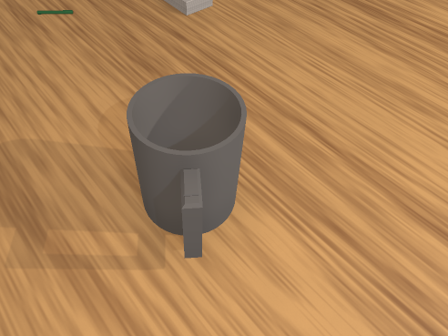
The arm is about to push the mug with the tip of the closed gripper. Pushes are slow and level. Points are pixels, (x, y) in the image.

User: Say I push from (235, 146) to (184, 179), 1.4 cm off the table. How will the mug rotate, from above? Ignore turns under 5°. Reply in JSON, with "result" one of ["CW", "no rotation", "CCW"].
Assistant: {"result": "CCW"}

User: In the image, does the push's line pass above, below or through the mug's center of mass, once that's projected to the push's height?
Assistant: Above it

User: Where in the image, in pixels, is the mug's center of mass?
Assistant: (189, 169)
